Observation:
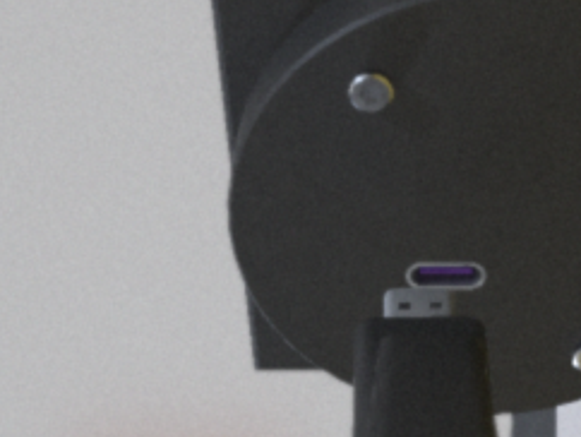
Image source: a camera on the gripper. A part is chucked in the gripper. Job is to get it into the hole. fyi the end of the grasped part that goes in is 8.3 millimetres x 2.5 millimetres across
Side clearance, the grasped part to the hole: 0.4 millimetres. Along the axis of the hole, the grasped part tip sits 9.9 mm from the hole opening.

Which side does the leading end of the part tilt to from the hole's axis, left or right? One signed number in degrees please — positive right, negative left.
-1
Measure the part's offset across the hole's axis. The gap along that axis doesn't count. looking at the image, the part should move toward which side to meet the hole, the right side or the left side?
the right side
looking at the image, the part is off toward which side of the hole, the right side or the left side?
the left side
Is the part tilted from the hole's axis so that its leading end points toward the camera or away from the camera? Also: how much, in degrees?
3 deg toward
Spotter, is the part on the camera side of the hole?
Yes
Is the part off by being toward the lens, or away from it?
Toward the lens, 5.1 mm.
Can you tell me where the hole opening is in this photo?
(445, 275)
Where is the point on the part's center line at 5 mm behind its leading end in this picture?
(420, 323)
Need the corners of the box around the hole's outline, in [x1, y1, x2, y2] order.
[410, 265, 481, 285]
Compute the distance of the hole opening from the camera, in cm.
17.6 cm
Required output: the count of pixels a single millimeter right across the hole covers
7.9
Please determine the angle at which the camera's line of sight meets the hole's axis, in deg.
39
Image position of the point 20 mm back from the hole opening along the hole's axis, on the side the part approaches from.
(448, 384)
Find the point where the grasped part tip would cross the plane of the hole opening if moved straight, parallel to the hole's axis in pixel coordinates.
(419, 243)
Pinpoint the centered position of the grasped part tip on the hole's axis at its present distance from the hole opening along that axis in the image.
(446, 327)
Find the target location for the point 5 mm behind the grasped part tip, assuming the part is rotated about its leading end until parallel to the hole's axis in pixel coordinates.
(419, 322)
